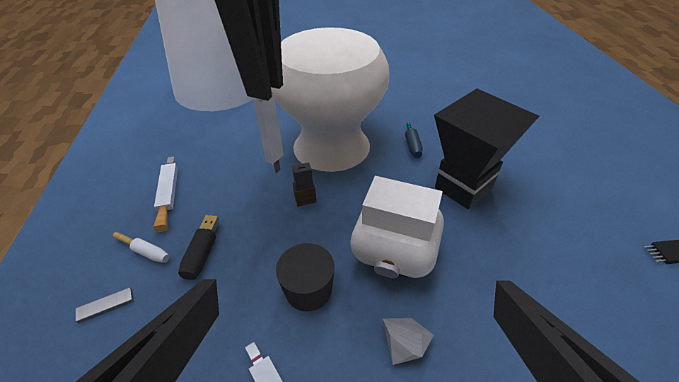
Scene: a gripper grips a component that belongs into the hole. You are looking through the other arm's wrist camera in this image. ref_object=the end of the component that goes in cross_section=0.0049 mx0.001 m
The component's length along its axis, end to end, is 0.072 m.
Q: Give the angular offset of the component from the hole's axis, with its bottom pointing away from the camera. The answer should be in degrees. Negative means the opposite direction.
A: 0

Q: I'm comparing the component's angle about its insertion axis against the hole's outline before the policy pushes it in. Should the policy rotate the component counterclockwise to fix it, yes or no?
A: No.

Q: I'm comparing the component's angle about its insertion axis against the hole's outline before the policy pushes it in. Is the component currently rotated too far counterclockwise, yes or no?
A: Yes.
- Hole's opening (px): [301, 167]
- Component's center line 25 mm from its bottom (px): [271, 140]
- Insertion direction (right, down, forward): [0.02, 0.70, 0.71]
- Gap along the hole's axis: 0.9 mm
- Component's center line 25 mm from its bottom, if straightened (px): [271, 140]
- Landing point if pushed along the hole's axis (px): [277, 172]
